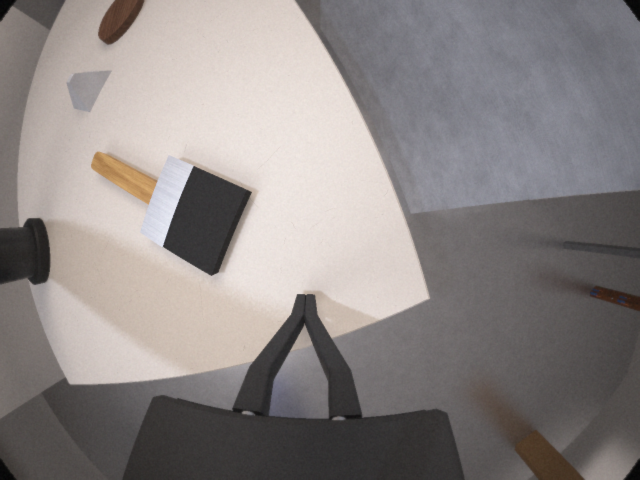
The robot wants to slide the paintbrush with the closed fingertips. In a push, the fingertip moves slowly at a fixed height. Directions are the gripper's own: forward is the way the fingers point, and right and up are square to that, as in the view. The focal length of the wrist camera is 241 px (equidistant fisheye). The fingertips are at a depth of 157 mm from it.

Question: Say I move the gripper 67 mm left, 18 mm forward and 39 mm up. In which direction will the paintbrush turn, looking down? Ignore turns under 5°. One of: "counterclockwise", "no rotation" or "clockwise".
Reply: no rotation

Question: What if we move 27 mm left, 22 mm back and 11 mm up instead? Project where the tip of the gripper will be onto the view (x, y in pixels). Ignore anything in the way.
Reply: (256, 310)
